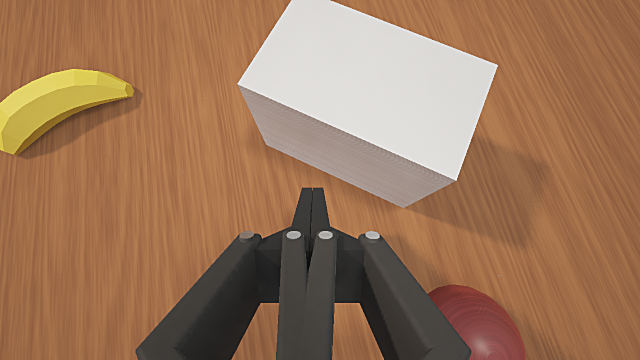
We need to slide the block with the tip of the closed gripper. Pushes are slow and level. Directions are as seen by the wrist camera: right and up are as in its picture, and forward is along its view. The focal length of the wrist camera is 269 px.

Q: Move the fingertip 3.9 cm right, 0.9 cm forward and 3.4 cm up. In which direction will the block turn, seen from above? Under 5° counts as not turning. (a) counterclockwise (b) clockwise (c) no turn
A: a

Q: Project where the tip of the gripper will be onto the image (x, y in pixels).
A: [386, 142]
